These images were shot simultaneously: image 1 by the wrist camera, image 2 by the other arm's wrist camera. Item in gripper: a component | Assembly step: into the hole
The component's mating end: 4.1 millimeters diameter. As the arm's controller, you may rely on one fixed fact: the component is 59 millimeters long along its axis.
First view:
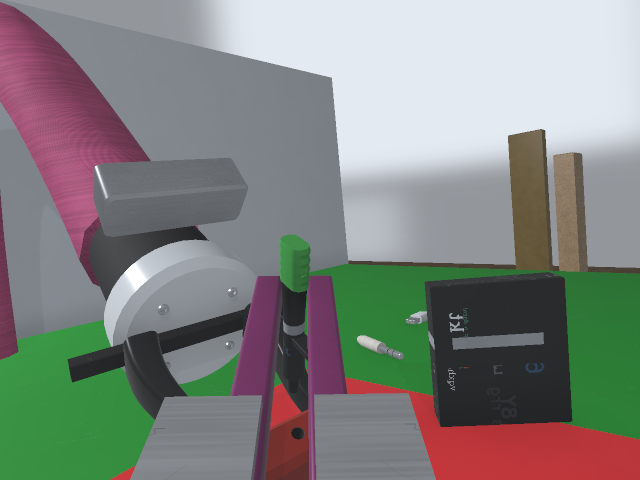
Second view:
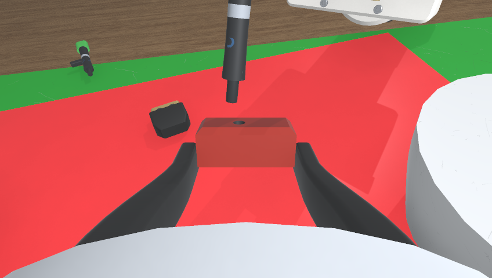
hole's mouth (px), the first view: x=298, y=433
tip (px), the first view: x=293, y=388
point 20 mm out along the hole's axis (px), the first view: x=306, y=392
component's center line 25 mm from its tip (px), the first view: x=293, y=333
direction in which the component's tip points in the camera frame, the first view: [-0.04, 0.88, 0.47]
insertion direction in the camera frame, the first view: [-0.16, 0.87, 0.46]
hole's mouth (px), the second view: x=239, y=122
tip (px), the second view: x=231, y=101
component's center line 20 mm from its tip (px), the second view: x=236, y=42
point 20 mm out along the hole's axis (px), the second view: x=238, y=71
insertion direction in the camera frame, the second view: [0.00, 0.93, 0.37]
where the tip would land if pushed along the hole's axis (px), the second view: x=232, y=130
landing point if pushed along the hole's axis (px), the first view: x=289, y=410
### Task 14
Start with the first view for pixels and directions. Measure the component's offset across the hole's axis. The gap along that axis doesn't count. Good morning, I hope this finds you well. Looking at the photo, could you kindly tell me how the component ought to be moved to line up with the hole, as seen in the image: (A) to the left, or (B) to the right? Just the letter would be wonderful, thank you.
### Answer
B
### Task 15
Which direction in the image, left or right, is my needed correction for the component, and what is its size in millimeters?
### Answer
Right, 5 mm
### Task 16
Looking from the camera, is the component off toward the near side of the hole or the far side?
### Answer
Far side
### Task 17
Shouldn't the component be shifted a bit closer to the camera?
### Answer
Yes
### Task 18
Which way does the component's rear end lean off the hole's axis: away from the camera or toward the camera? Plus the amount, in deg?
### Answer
toward, 1 deg
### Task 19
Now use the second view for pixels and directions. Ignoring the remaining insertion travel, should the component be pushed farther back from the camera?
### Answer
Yes.
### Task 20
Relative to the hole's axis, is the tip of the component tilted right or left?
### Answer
left
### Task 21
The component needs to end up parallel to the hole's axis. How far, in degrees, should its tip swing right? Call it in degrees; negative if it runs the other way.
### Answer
6
